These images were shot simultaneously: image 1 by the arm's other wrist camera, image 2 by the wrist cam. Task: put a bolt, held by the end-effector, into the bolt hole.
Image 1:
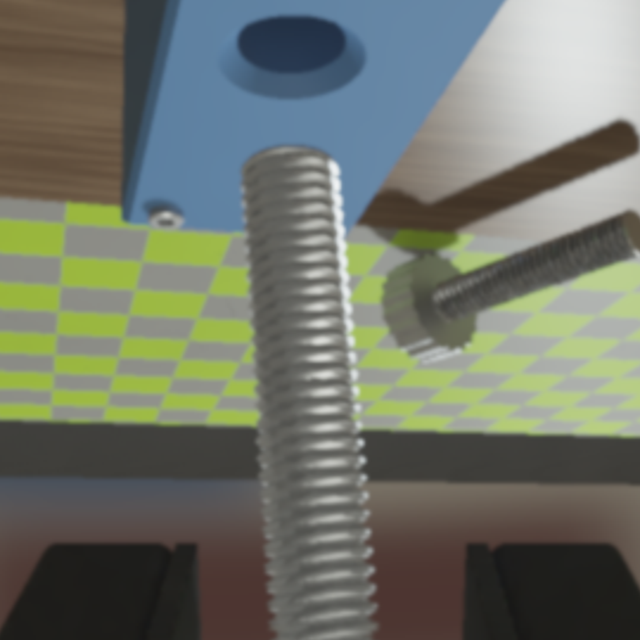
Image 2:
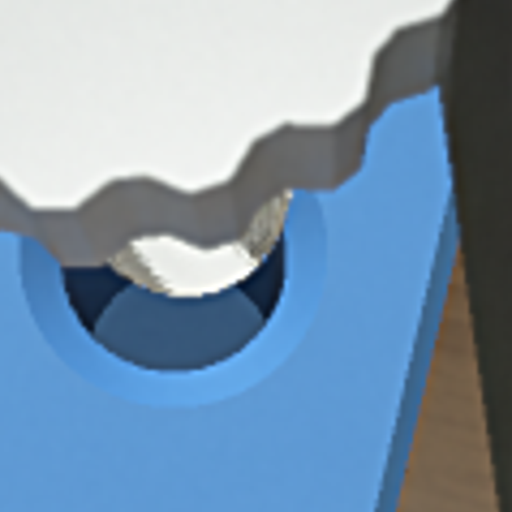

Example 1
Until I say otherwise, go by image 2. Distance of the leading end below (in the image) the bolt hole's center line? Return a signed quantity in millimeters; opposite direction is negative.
0

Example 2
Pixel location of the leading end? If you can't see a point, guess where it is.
[185, 192]

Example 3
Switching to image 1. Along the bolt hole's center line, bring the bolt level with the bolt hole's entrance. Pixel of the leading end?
[284, 61]

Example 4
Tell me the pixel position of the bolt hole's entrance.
[292, 59]

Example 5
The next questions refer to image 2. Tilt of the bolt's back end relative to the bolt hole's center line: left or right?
Left

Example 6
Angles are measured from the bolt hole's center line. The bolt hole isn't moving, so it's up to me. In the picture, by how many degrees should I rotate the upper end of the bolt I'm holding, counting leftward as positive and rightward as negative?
-2°

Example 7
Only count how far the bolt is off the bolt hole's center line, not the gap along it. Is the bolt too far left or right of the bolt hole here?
right

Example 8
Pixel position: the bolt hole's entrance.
[172, 250]

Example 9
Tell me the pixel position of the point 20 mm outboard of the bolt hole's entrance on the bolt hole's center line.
[166, 160]

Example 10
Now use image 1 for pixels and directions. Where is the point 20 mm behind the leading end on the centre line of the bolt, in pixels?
[302, 353]

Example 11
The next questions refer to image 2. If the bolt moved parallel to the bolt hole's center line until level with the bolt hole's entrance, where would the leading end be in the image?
[188, 245]

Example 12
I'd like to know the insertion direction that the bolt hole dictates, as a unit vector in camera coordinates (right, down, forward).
[0.04, 0.37, 0.93]

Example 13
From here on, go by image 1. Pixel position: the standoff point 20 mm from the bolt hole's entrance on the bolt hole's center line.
[298, 236]

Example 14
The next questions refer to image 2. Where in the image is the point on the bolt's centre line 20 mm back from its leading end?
[159, 95]

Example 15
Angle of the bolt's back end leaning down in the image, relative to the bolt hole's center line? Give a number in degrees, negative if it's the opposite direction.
1

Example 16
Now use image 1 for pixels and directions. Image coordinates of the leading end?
[288, 167]
